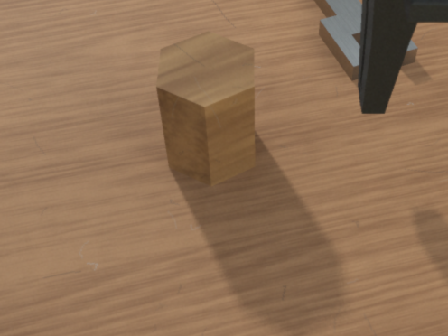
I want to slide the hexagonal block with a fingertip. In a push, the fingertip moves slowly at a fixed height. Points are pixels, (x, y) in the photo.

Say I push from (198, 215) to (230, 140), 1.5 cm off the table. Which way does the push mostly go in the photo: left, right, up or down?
up

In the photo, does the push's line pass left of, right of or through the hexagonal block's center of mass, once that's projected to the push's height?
Right of it

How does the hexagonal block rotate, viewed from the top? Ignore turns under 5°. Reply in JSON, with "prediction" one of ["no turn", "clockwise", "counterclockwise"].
{"prediction": "counterclockwise"}
